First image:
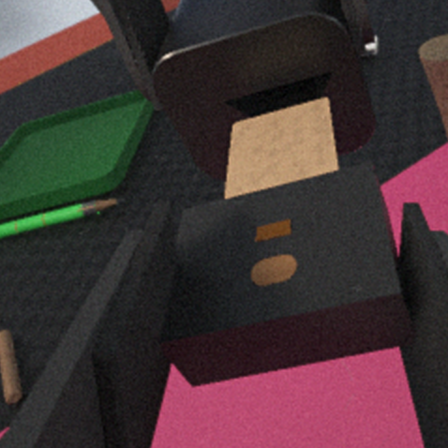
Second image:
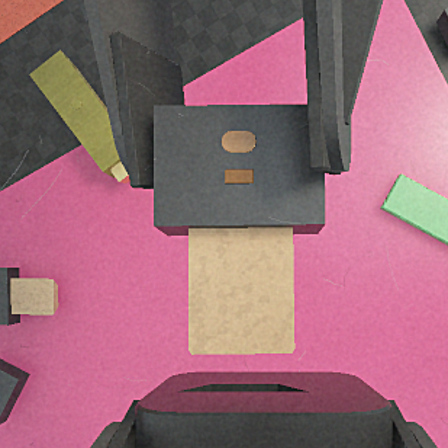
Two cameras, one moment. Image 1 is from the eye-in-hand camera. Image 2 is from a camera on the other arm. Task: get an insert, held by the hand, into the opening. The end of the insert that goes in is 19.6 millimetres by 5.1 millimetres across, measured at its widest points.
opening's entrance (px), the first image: (282, 100)
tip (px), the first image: (283, 119)
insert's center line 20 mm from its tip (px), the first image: (285, 193)
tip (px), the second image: (242, 352)
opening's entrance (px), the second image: (244, 387)
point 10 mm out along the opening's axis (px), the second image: (244, 334)
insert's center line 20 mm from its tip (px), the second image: (241, 248)
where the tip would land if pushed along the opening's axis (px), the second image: (242, 387)
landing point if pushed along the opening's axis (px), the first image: (283, 99)
